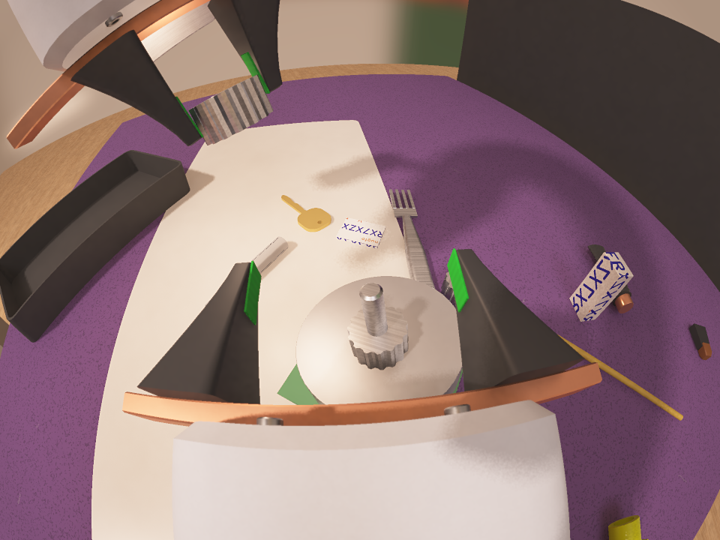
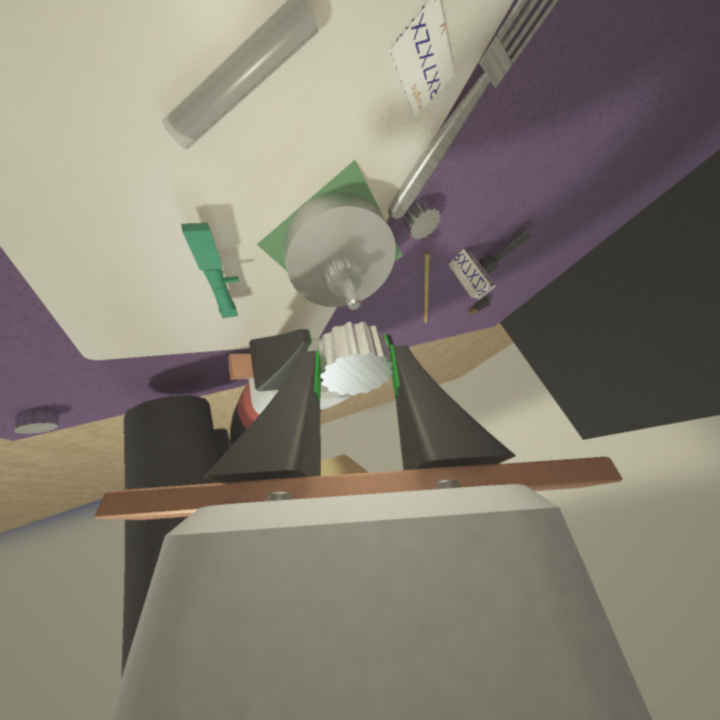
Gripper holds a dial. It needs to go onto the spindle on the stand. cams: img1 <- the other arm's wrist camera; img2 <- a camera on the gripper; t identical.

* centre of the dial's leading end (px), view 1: [239, 126]
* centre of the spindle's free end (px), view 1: [370, 289]
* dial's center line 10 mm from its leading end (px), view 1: [227, 101]
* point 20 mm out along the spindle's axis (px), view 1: [363, 248]
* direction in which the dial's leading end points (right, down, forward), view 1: [0.29, 0.69, 0.66]
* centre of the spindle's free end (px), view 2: [354, 305]
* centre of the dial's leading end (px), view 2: [352, 346]
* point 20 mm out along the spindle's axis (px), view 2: [363, 327]
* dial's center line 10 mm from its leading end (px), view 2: [356, 366]
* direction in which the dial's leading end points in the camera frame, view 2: [-0.16, -0.78, 0.60]
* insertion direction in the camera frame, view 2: [-0.28, -0.81, 0.52]
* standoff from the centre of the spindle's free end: 61 mm
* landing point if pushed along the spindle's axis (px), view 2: [321, 255]
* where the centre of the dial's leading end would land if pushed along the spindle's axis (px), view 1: [286, 257]
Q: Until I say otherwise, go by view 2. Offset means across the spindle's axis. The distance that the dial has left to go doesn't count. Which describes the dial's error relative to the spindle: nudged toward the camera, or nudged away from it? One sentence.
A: It's nudged toward the camera.
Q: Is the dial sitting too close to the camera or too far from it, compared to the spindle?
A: Too close
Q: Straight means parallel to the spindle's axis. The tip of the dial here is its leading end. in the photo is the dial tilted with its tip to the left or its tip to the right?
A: right
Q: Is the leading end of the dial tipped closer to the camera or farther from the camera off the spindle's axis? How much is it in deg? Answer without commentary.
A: farther, 6 degrees
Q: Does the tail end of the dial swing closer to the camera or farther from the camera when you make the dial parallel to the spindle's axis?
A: farther
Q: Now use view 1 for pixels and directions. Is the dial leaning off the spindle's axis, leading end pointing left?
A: no
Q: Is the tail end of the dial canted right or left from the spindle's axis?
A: left
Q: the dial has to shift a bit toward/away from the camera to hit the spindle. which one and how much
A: toward, 34 mm
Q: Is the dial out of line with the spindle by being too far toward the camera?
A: No
